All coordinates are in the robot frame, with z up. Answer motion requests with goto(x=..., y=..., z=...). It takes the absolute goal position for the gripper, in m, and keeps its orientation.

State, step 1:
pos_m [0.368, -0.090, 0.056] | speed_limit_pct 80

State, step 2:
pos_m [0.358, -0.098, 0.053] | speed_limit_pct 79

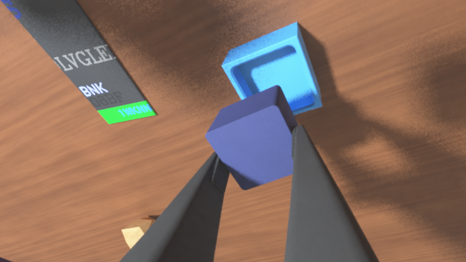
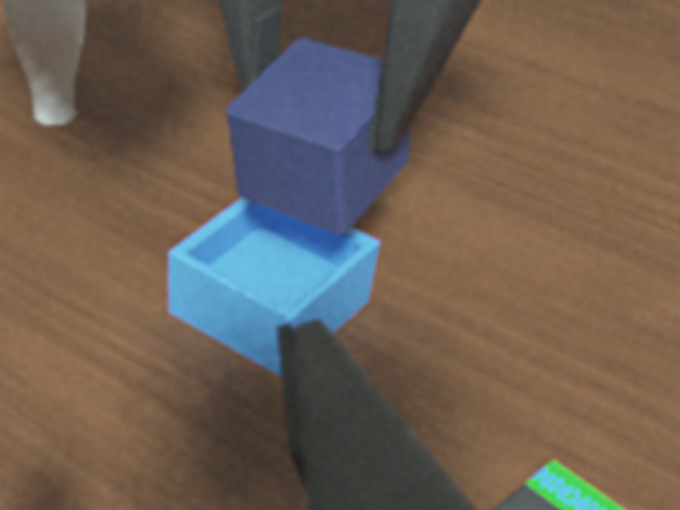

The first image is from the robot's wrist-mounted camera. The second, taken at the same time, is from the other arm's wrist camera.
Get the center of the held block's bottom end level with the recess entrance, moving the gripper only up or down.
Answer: goto(x=0.358, y=-0.098, z=0.034)

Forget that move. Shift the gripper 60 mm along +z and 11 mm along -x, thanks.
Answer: goto(x=0.347, y=-0.098, z=0.113)

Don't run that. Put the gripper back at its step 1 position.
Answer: goto(x=0.368, y=-0.090, z=0.056)
